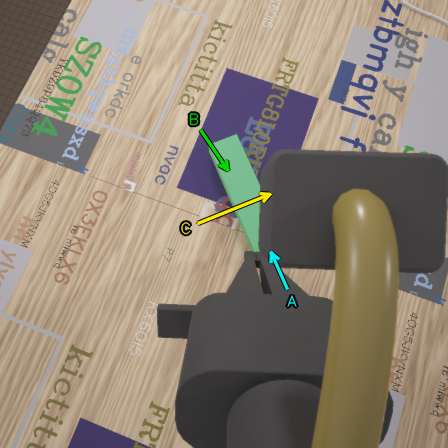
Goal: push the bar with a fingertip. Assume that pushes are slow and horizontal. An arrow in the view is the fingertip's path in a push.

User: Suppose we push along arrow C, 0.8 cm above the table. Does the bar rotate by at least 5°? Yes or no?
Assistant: Yes
